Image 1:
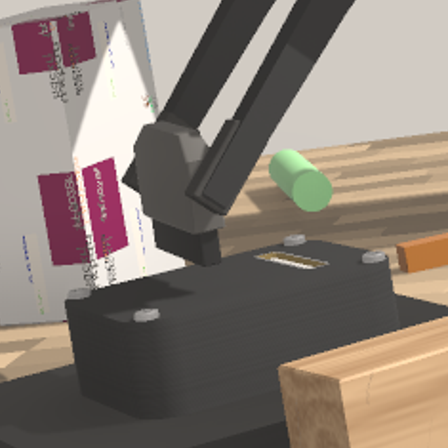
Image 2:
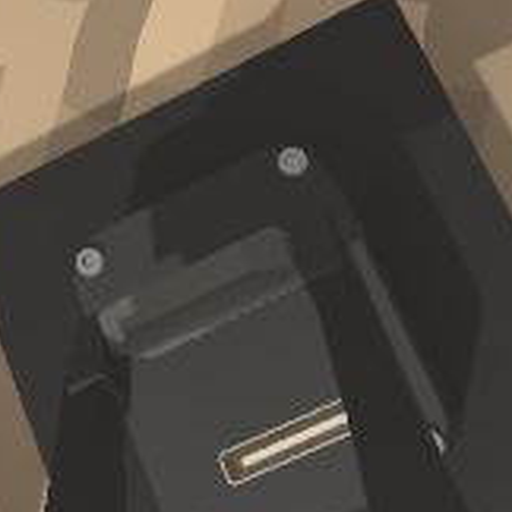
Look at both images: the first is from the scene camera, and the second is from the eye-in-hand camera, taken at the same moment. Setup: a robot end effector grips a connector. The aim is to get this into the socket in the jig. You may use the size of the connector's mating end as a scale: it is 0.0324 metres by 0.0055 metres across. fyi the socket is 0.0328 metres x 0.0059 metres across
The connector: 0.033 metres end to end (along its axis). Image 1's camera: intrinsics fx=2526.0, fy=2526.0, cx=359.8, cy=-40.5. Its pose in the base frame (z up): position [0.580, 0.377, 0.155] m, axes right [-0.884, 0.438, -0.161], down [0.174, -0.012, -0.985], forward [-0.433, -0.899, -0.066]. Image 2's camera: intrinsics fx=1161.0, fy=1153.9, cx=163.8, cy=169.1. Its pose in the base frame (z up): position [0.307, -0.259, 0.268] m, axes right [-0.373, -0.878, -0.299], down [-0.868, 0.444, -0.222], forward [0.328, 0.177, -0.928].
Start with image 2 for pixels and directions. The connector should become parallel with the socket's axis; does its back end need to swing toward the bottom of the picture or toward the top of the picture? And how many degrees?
up, 1 deg

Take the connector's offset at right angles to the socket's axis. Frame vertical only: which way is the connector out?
Toward the top

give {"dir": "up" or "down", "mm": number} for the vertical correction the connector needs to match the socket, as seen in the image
{"dir": "down", "mm": 25.5}

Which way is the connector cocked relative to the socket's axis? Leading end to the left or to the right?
right
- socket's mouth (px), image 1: x=291, y=260
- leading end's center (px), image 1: x=188, y=255
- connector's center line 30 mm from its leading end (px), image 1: x=171, y=139
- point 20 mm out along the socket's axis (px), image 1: x=278, y=184
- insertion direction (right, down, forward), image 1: [0.16, 0.98, 0.07]
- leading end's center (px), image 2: x=237, y=303
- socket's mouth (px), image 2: x=300, y=436
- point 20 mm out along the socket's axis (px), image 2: x=279, y=435
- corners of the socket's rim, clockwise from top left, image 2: x=220, y=455, x=371, y=388, x=384, y=416, x=231, y=483
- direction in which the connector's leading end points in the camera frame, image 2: [0.35, 0.19, 0.92]
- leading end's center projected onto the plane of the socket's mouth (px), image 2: x=246, y=308
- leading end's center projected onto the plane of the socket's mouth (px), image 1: x=193, y=284
